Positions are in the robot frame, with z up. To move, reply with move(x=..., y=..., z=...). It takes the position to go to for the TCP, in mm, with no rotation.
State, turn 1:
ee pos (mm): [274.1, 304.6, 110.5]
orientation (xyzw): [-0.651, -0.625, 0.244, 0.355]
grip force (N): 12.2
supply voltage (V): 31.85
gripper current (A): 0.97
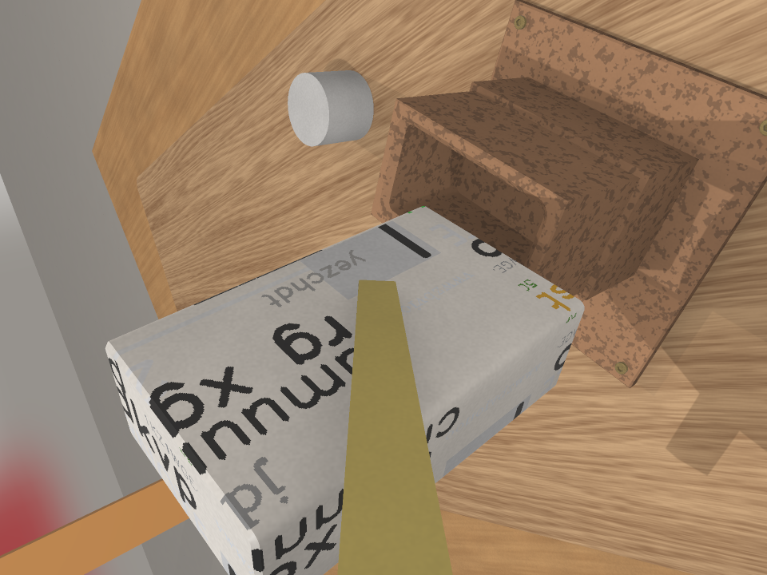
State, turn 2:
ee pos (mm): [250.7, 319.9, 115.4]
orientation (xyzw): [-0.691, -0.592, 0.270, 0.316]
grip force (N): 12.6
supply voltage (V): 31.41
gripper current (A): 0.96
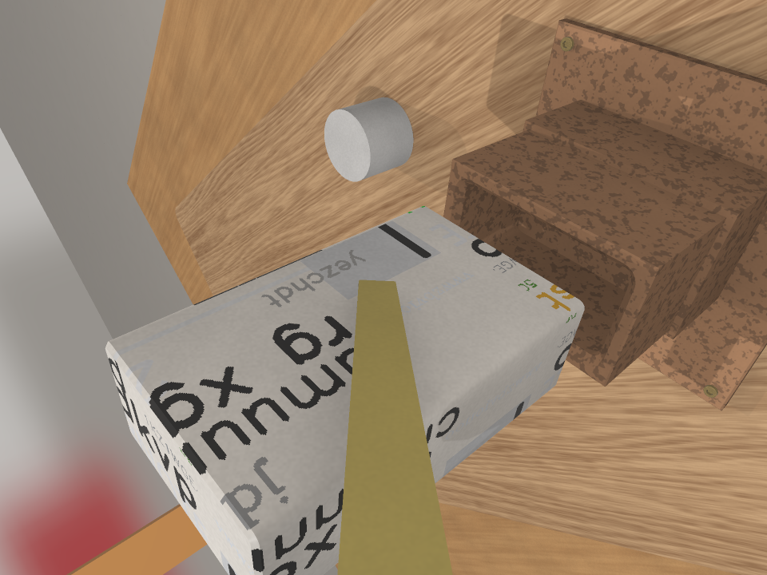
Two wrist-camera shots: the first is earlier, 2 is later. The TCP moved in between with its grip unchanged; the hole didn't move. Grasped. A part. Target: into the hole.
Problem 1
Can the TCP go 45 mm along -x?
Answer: move(x=205.7, y=319.9, z=115.4)
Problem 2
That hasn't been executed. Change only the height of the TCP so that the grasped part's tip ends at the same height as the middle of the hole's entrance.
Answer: move(x=250.7, y=319.9, z=100.4)
